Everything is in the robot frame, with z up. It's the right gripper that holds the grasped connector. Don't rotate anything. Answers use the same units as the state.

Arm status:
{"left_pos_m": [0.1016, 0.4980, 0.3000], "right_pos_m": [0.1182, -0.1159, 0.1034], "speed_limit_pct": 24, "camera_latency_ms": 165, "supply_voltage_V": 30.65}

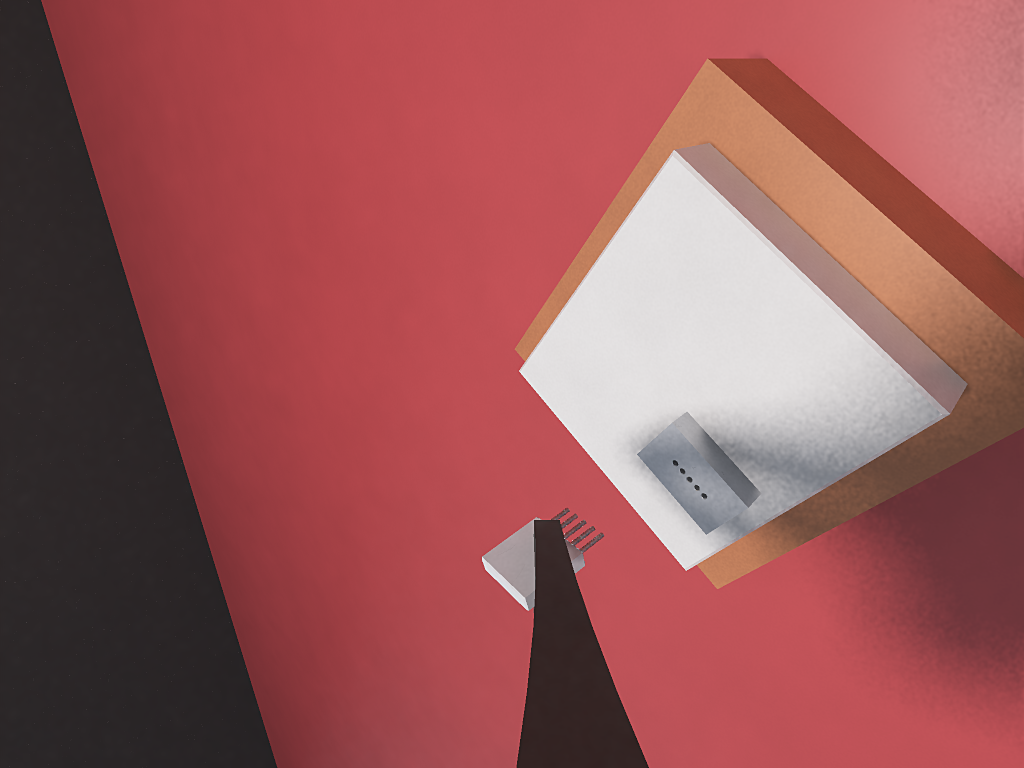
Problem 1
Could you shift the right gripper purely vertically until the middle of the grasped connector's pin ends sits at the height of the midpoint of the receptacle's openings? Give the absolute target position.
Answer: [0.1182, -0.1159, 0.0653]
